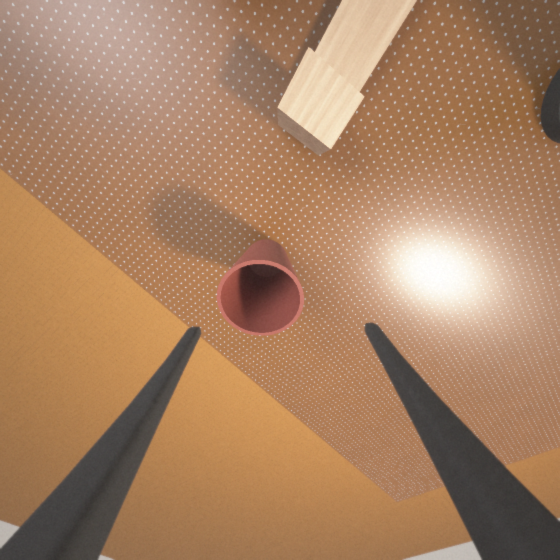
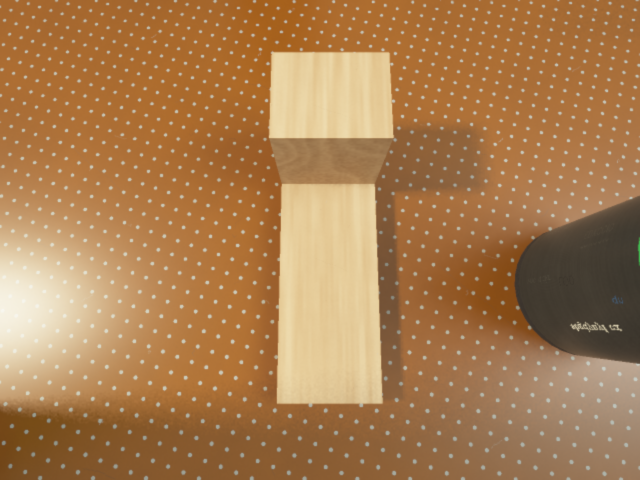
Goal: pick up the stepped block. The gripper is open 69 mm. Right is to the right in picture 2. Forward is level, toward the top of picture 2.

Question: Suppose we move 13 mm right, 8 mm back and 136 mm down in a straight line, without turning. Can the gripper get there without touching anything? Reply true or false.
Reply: true
